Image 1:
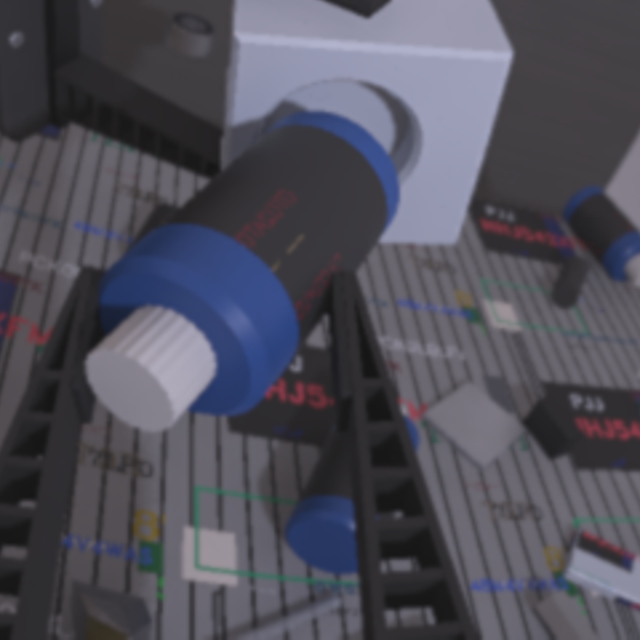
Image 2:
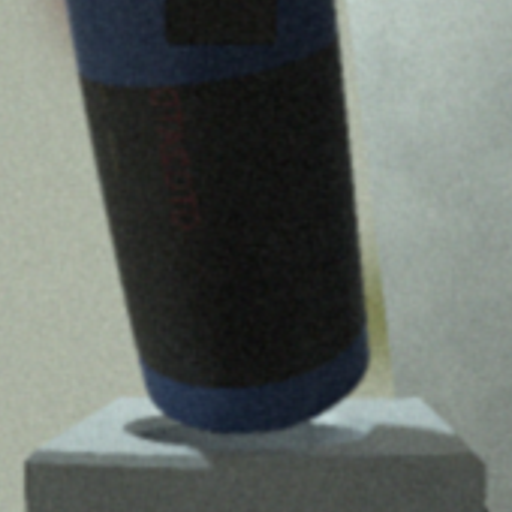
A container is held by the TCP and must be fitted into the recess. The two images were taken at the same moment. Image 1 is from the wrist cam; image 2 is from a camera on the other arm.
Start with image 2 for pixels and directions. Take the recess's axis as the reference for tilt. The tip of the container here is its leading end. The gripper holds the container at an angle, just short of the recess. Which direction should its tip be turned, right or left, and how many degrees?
Left, 7.6 degrees
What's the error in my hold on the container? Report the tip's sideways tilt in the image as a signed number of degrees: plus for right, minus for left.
7.6°
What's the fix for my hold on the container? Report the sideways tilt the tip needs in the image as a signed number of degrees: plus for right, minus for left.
-7.6°
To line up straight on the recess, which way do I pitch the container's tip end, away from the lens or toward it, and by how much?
Toward the lens, 28.8°
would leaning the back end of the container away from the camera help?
yes
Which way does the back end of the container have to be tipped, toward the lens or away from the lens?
Away from the lens
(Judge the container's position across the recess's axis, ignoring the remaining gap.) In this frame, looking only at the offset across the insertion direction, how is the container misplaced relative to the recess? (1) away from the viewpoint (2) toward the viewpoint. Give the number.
2
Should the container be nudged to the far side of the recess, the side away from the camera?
Yes
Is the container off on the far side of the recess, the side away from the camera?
No
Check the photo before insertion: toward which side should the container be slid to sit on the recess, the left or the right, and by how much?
The left, 1 mm
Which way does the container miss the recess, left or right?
right
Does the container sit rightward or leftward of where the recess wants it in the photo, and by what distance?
Rightward, 1 mm
